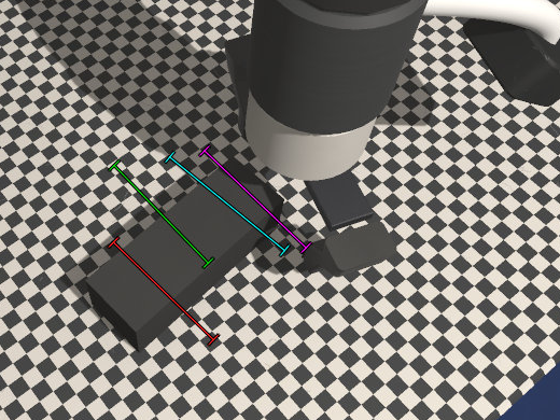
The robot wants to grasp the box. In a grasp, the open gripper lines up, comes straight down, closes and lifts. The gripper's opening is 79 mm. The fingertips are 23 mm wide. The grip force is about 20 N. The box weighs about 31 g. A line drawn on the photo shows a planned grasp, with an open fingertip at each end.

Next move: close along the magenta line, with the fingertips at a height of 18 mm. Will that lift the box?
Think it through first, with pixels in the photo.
Open fingertips: [204, 150] and [306, 247]
Way in: clear.
The fingers overlap it by 14 mm from their tips.
Width at the pads: 37 mm
Once gripped, the pads press on it head-on.
Weight: about 31 g
Center of mass: [187, 252], 47 mm horizontally from the middle of where it's gripped
The pads can hold that.
Answer: Yes
